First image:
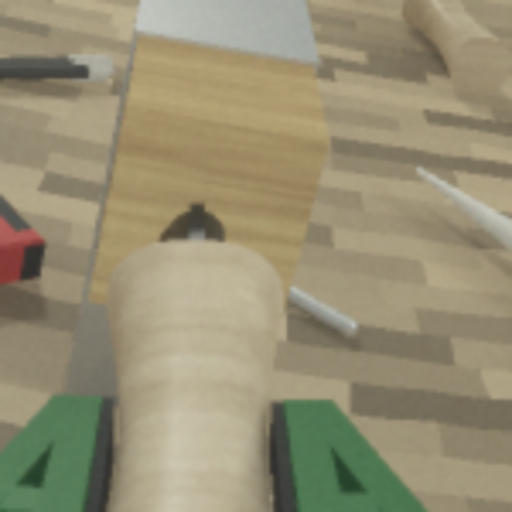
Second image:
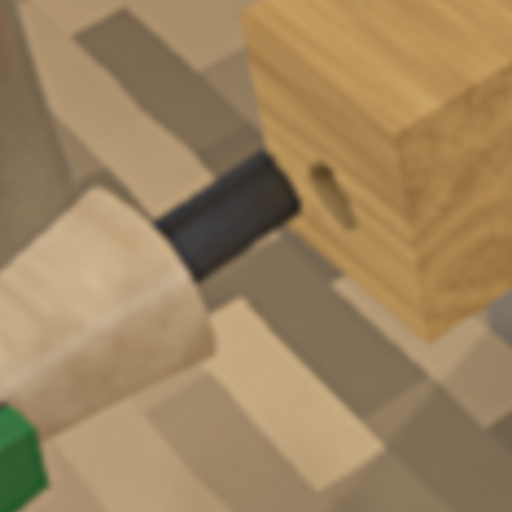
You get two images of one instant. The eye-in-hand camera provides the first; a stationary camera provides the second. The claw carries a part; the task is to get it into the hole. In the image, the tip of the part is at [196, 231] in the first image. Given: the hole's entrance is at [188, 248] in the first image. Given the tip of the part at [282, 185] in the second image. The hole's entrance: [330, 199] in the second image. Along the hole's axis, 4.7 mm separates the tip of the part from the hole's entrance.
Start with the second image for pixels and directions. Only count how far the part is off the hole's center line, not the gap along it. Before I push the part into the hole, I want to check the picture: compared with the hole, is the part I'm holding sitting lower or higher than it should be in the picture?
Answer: higher
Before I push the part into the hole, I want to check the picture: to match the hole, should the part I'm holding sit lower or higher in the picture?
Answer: lower
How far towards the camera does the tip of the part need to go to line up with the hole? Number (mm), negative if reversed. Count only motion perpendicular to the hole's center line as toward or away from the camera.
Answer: -3.8
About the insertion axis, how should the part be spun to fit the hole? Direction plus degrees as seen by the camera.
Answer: CW 10°
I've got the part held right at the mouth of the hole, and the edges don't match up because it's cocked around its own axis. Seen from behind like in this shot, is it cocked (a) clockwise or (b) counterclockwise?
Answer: b
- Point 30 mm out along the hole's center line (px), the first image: [181, 404]
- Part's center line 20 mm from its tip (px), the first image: [194, 340]
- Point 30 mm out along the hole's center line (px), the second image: [55, 371]
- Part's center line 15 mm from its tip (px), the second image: [146, 277]
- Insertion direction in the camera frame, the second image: [0.72, -0.48, 0.50]
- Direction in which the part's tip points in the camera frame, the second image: [0.71, -0.52, 0.48]
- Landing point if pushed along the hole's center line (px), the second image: [323, 160]
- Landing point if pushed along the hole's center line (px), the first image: [197, 211]
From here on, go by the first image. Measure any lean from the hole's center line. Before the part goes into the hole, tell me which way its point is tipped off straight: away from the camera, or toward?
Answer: Toward
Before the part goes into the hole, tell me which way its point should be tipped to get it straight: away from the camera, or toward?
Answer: Away
